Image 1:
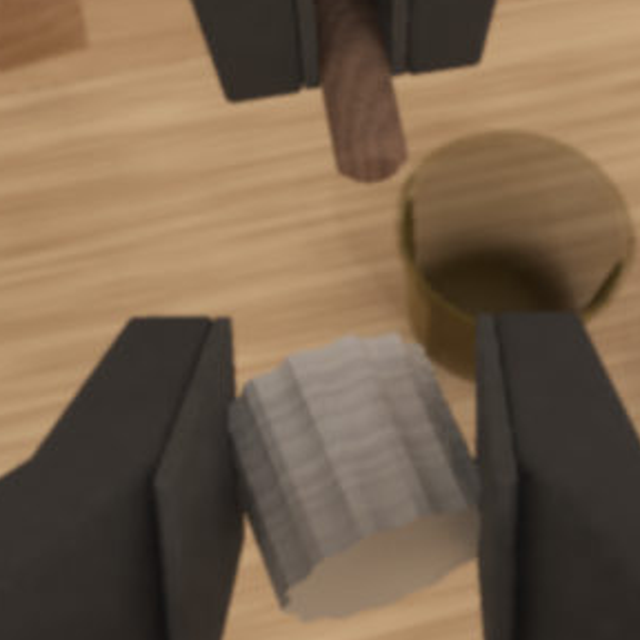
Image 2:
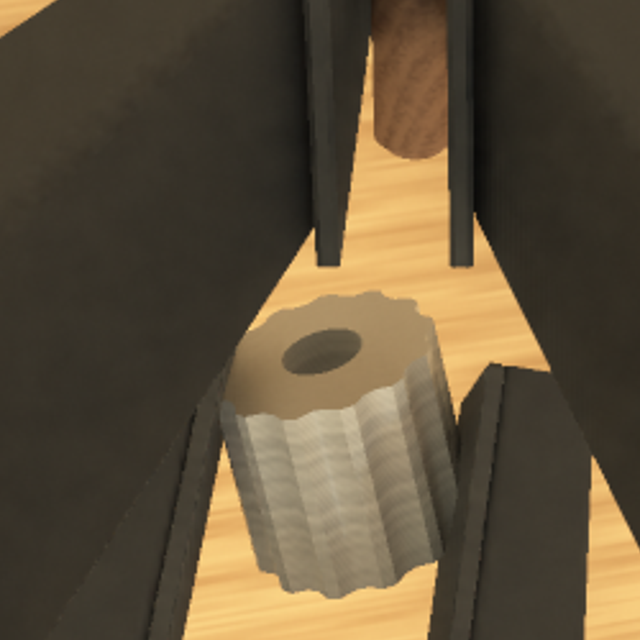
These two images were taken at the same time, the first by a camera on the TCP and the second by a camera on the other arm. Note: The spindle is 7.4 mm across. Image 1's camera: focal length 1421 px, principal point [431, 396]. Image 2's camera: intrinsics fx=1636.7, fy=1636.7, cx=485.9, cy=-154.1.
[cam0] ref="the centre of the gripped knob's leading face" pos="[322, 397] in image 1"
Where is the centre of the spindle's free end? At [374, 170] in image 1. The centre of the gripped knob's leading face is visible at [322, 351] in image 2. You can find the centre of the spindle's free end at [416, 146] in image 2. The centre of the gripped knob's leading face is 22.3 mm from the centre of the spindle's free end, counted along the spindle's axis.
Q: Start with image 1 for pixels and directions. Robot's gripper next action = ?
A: Swing the gripped knob's rear end 11° left and 4° to the far side, pivoting on its leading end. Shift the gripped knob 9.2 mm right and 1.5 mm to the near side. Then push it straight on.
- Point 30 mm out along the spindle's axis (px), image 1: [431, 448]
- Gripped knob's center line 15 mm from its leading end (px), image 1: [379, 535]
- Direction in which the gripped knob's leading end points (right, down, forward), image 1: [-0.38, -0.84, 0.40]
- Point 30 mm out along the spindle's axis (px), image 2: [420, 434]
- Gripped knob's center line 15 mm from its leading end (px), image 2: [356, 490]
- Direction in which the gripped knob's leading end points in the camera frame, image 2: [-0.19, -0.95, -0.23]
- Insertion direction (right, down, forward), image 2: [0.00, -0.95, -0.30]
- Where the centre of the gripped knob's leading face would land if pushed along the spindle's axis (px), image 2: [314, 135]
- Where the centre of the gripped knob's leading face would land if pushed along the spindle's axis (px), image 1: [285, 194]

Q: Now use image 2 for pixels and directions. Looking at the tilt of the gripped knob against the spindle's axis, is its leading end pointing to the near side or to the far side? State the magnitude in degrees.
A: Far side, 5°

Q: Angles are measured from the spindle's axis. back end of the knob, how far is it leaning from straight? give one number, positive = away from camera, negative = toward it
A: -5°

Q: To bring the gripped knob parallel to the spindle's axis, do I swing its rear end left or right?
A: Left

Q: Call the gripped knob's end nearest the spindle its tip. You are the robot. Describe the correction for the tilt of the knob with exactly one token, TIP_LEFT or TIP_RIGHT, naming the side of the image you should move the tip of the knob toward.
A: TIP_RIGHT
